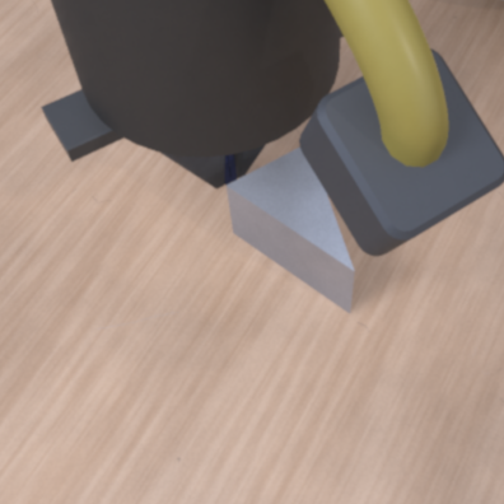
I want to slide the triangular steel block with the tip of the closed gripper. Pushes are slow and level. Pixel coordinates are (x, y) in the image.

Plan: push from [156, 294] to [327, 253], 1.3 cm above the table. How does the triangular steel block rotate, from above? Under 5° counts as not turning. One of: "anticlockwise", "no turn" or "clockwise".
anticlockwise

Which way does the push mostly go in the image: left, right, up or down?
right
